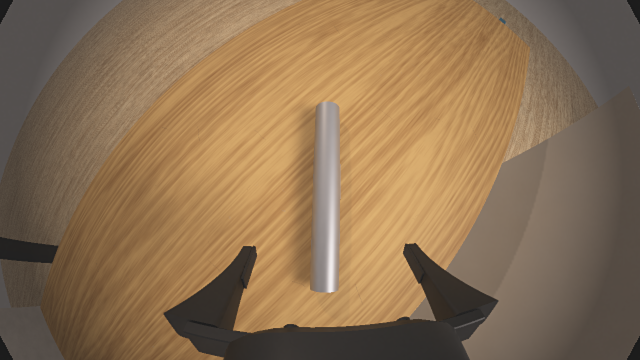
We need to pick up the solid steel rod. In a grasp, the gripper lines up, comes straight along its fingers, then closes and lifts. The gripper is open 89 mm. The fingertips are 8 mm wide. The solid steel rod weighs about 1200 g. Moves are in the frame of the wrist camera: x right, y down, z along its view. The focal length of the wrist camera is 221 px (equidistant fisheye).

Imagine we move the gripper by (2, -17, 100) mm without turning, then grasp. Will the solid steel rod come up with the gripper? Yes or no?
No
